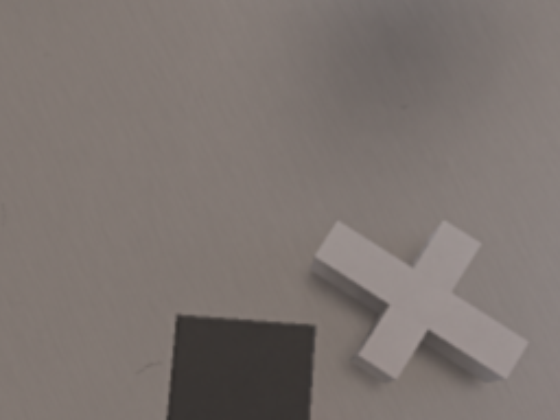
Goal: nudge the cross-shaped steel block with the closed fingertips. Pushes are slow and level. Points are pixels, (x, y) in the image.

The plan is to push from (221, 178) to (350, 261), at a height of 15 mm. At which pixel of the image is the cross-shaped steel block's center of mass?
(413, 303)

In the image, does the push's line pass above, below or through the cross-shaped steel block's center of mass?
Through it

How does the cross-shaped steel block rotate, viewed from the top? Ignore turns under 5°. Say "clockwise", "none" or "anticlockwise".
none
